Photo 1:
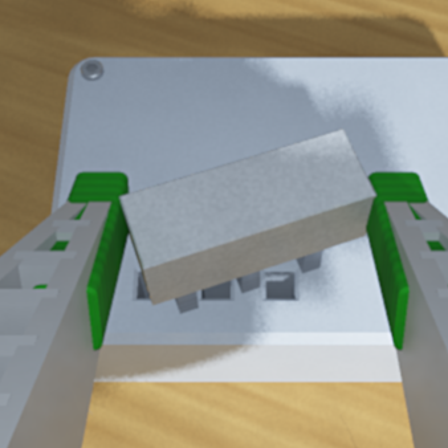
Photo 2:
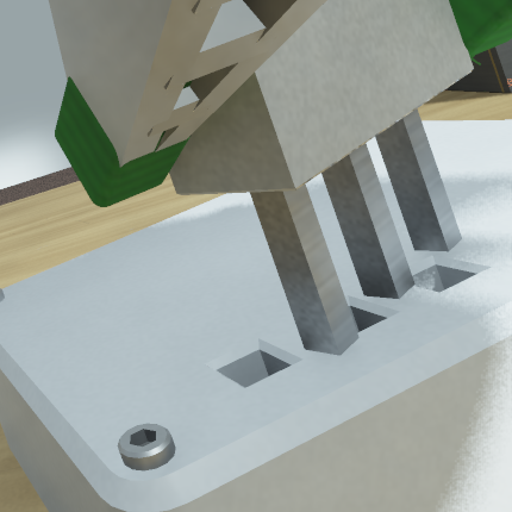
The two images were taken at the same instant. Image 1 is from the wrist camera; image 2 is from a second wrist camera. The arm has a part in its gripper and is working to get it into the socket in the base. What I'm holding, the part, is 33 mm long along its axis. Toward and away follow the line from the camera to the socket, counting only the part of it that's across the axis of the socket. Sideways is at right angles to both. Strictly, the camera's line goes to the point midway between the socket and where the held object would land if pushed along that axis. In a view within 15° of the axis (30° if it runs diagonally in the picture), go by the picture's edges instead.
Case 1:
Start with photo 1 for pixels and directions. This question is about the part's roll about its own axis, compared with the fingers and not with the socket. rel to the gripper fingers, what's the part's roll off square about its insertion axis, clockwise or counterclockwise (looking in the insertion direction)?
counterclockwise

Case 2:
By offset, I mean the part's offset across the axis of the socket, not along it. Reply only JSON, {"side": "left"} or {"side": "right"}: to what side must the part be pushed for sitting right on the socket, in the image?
{"side": "left"}

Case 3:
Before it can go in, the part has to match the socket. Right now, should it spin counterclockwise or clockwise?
clockwise

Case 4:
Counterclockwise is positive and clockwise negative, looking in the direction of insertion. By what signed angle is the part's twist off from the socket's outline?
+20°

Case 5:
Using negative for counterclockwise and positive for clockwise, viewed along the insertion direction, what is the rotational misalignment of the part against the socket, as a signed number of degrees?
-20°
